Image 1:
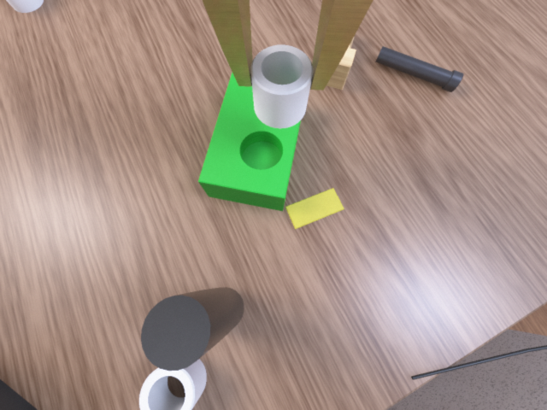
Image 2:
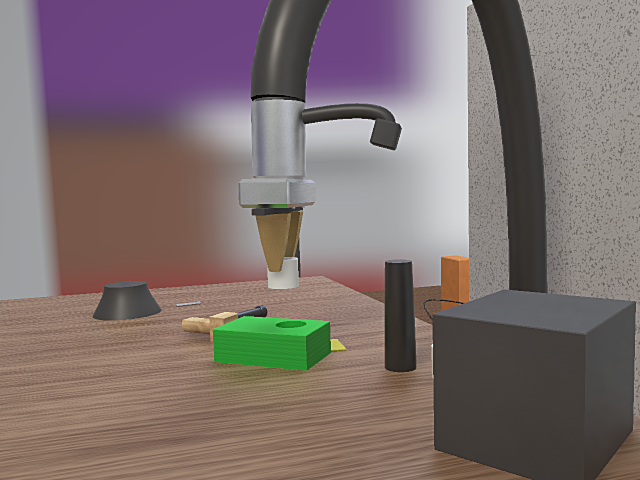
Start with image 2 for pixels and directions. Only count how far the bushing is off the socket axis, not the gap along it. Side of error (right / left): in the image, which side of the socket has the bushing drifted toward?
Left

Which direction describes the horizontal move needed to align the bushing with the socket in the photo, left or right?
Right

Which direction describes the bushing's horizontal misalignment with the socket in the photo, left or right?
Left

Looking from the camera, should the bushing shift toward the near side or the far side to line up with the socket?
Near side

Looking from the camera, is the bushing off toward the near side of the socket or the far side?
Far side
